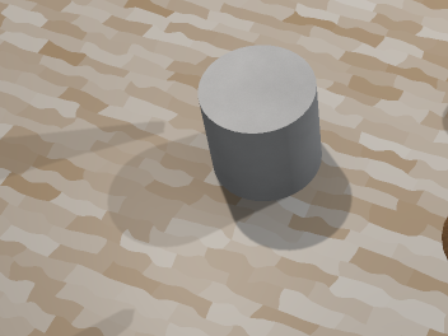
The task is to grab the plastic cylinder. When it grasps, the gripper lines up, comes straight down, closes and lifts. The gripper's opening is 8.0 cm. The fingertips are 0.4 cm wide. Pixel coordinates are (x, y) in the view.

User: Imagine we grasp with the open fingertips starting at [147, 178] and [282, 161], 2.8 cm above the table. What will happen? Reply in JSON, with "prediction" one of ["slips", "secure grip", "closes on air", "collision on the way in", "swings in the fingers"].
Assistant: {"prediction": "collision on the way in"}
